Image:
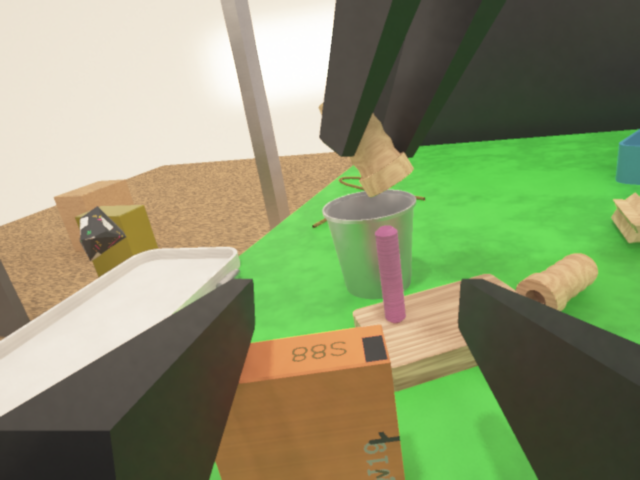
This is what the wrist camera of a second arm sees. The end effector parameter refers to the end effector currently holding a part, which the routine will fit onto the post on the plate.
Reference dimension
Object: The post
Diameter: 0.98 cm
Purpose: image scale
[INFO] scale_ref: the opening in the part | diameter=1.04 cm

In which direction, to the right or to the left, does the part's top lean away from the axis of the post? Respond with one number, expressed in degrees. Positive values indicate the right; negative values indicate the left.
-26
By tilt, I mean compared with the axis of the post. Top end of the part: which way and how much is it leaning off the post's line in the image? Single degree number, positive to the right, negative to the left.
-26°
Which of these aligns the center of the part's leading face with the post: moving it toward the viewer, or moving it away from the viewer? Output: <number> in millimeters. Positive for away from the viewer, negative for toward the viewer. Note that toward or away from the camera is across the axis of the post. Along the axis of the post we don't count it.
1.6
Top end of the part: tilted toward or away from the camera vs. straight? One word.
away
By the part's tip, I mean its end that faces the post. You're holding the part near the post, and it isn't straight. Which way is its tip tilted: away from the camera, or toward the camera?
toward
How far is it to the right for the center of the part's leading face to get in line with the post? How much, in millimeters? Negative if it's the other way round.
-4.4
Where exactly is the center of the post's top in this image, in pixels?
(385, 227)
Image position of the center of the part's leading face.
(391, 183)
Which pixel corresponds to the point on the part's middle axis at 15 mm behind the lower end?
(371, 152)
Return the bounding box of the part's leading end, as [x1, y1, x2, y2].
[369, 168, 414, 197]
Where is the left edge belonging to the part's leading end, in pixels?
(369, 197)
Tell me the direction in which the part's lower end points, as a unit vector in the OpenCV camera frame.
[0.55, 0.82, 0.16]
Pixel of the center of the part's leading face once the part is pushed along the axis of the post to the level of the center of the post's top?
(395, 228)
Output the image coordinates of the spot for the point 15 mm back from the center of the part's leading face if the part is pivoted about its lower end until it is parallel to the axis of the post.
(387, 147)
